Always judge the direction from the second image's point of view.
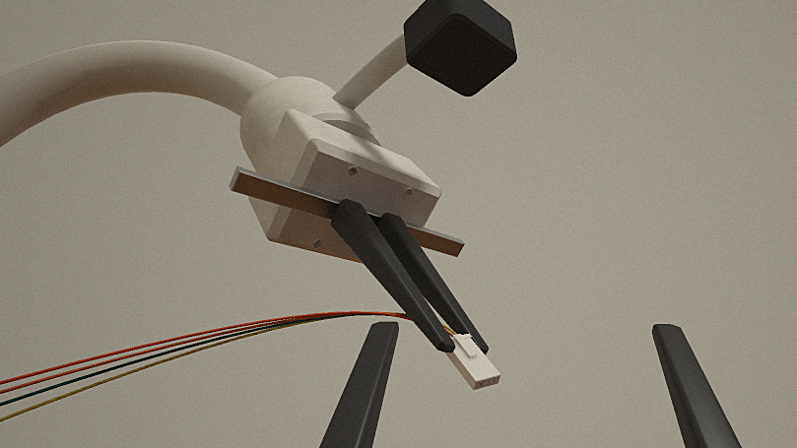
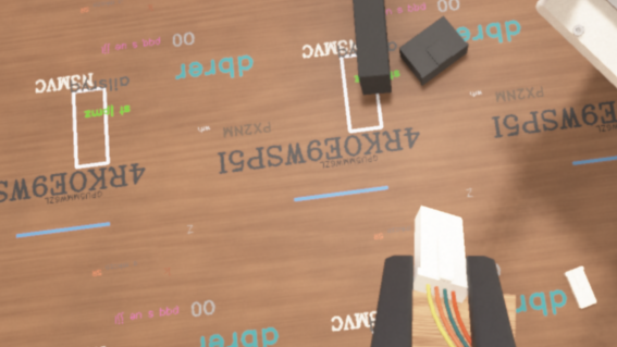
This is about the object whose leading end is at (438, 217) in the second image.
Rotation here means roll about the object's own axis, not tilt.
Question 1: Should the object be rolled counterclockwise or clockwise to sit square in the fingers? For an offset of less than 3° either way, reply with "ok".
counterclockwise
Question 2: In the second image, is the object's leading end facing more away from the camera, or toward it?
away
